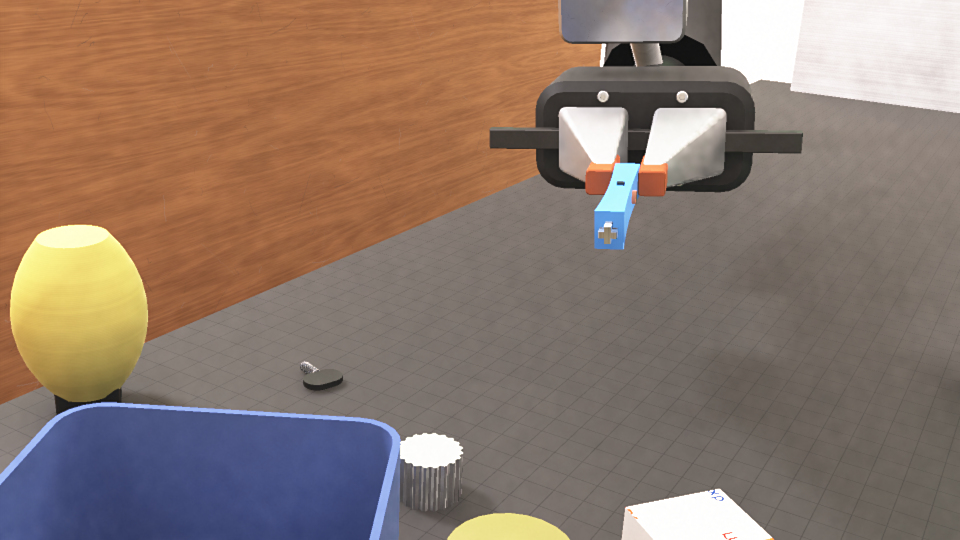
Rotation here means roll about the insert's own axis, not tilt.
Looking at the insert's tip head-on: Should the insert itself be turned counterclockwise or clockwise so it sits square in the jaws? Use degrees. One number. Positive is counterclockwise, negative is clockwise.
0
